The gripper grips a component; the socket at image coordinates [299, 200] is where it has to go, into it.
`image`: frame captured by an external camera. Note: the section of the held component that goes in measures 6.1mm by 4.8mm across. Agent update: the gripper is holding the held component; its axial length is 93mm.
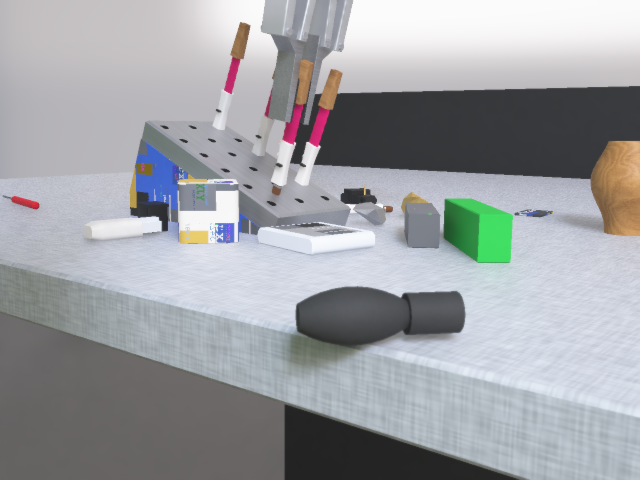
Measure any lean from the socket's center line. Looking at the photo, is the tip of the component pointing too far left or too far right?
It's pointing too far right.
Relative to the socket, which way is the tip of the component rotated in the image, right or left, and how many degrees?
Right, 3 degrees
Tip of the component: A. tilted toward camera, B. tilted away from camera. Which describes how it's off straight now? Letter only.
B
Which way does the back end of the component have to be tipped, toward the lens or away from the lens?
Away from the lens
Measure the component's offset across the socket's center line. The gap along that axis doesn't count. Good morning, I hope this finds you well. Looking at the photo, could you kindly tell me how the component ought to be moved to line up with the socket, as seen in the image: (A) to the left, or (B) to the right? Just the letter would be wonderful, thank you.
B
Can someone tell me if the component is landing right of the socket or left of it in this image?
It's landing left of it.
